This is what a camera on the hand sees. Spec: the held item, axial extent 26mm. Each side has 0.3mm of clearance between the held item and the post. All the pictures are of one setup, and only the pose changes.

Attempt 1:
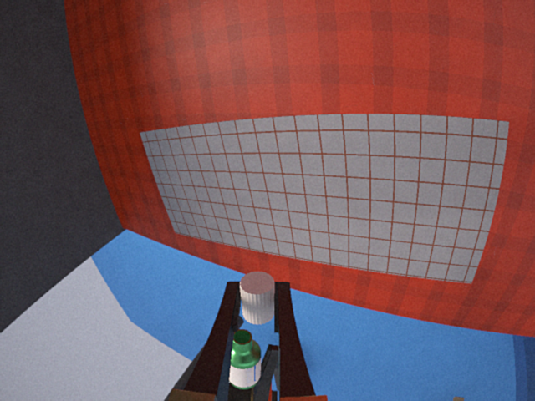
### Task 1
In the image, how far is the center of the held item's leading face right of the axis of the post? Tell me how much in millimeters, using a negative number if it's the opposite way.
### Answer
11

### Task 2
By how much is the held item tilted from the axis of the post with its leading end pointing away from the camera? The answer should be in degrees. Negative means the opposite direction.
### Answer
0

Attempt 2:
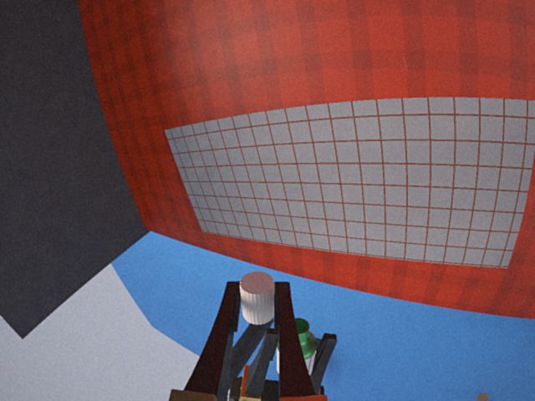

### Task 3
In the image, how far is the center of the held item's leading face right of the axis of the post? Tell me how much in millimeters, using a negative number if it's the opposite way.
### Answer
-25

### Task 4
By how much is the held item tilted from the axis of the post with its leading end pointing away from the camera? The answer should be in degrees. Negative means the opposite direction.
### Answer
0

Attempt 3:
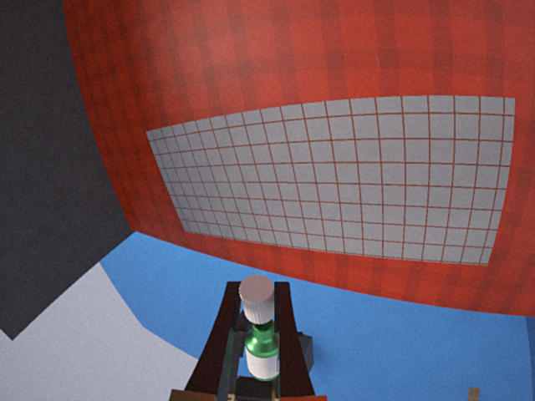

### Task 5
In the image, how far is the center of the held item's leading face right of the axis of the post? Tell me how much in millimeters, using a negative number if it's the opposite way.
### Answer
-2

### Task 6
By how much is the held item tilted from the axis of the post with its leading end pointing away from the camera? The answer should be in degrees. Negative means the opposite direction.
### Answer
12

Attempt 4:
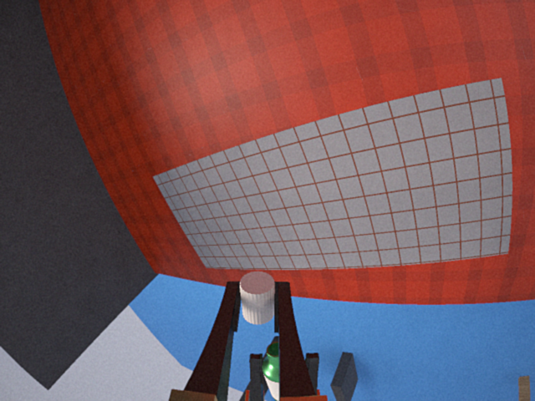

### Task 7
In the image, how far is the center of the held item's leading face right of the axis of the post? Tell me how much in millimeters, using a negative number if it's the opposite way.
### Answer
-4

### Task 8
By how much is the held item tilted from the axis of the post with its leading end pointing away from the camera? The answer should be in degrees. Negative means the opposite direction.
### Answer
7

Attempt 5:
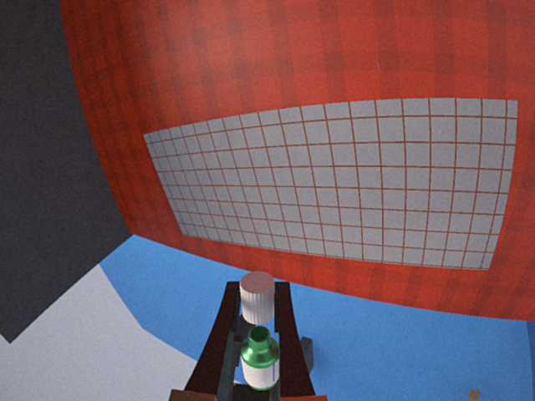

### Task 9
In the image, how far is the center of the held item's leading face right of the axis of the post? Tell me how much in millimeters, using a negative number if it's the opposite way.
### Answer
0

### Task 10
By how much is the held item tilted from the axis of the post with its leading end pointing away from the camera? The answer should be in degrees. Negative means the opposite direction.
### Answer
-1

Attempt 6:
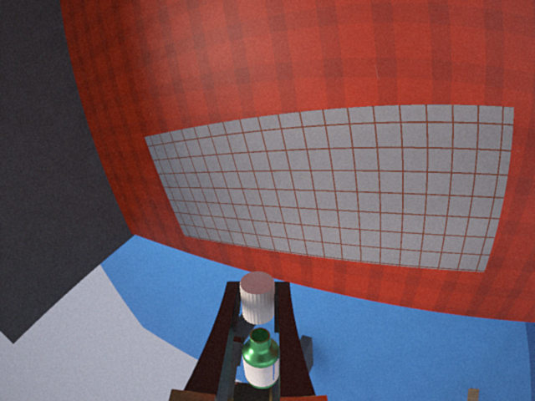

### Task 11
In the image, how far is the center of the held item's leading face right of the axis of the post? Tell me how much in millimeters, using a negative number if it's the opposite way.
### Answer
0

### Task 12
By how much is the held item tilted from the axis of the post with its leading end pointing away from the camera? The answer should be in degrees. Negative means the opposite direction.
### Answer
0

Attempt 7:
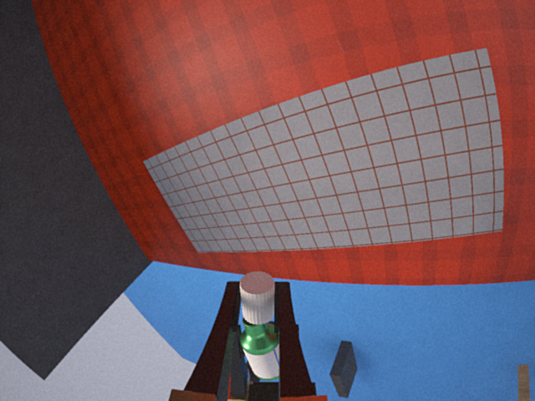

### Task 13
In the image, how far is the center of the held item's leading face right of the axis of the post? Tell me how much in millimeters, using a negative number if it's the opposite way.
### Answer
4

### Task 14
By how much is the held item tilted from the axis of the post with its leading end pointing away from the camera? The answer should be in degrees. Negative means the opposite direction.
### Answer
6

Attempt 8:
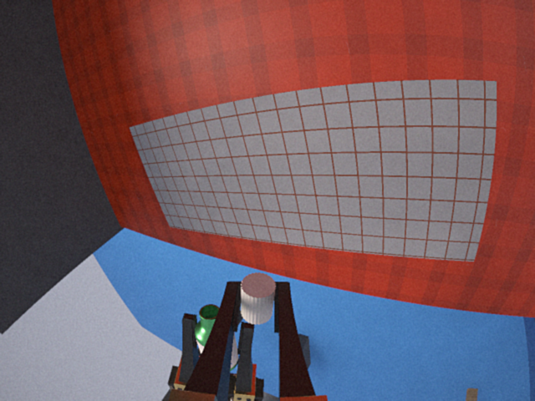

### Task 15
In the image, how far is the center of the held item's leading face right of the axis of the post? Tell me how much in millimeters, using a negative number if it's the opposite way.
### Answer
29

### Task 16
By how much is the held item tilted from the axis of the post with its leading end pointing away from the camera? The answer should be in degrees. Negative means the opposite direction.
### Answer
6
